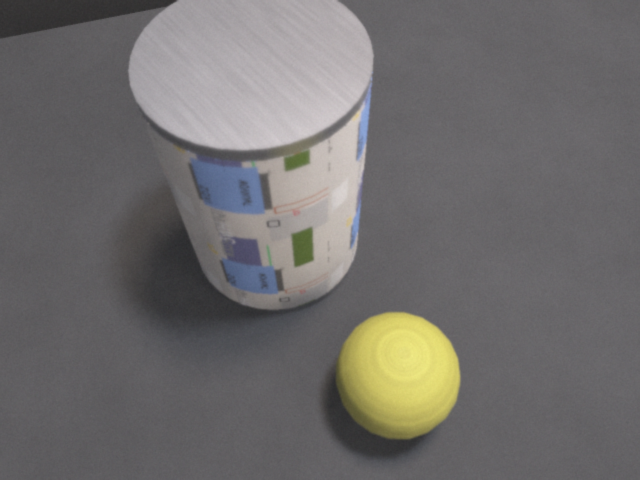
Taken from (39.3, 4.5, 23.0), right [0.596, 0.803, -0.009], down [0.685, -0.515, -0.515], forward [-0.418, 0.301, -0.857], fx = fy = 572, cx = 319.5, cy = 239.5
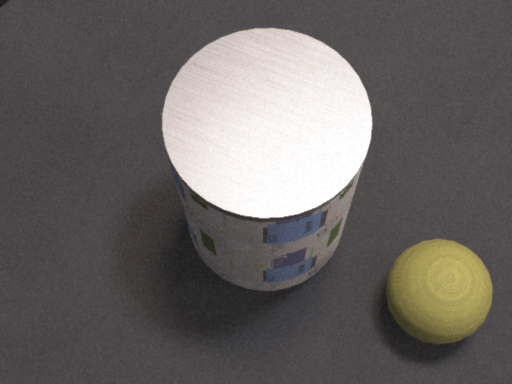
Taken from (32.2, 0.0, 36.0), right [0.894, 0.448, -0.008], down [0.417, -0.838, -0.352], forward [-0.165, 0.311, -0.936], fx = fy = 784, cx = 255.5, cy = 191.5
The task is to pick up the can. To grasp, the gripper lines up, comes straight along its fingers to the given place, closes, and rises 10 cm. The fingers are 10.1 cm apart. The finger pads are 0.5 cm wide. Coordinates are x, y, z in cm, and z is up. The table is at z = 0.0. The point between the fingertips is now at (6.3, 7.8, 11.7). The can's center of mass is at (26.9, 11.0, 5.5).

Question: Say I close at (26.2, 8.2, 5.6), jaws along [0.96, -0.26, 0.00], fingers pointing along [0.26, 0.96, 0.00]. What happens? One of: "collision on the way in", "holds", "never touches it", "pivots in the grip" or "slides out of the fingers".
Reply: slides out of the fingers
